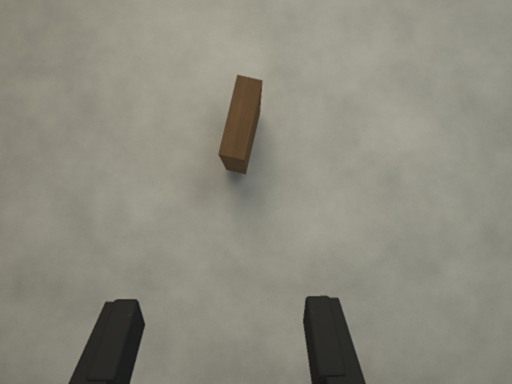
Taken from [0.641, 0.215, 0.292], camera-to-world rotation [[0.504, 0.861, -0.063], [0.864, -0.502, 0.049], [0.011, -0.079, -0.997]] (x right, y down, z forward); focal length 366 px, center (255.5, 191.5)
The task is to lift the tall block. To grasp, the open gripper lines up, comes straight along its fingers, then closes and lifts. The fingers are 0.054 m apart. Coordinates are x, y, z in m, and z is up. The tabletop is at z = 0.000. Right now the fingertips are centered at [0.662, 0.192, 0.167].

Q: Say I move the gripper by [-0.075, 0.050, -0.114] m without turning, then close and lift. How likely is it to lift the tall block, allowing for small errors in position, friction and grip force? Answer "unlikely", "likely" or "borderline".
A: likely

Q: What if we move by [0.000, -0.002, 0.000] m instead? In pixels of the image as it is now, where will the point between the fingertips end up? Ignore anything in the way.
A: [216, 314]

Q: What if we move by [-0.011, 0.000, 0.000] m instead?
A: [207, 282]

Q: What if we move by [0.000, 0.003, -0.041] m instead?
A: [236, 284]

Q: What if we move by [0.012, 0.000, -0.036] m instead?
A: [244, 315]

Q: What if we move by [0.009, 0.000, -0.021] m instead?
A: [238, 317]

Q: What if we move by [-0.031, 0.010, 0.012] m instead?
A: [198, 215]

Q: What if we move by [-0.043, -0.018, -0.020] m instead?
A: [132, 225]

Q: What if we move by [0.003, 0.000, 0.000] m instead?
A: [227, 317]
